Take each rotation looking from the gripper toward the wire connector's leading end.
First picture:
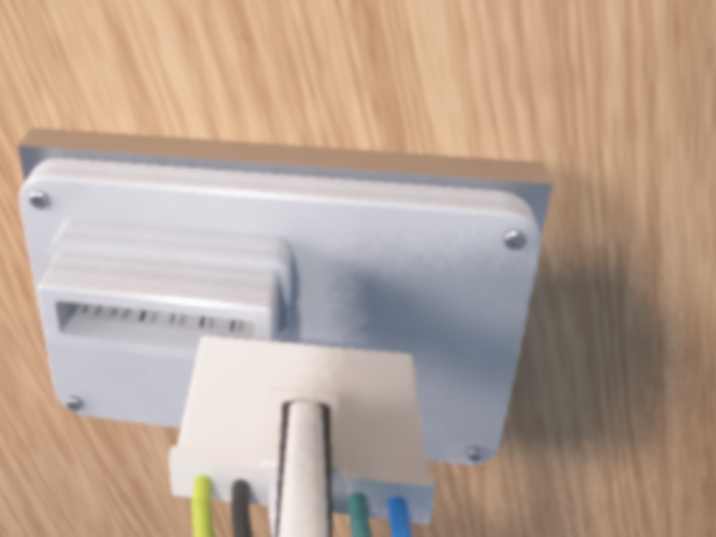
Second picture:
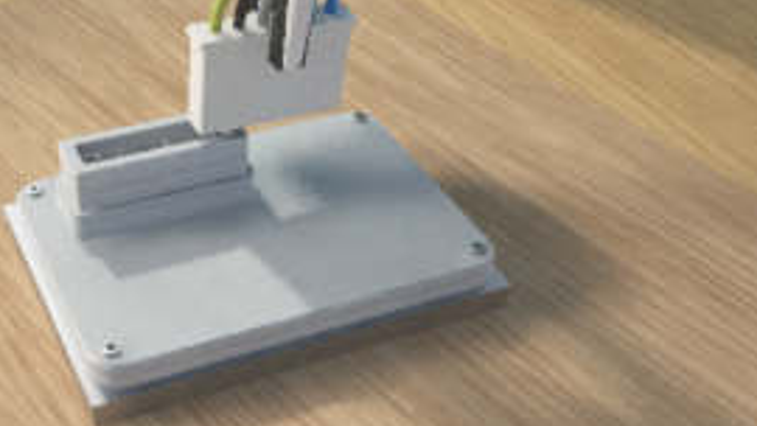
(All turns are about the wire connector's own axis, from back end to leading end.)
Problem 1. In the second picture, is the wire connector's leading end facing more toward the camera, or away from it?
Away
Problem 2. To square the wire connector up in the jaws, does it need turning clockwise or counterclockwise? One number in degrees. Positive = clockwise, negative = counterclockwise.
0
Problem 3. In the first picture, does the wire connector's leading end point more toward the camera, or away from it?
Away
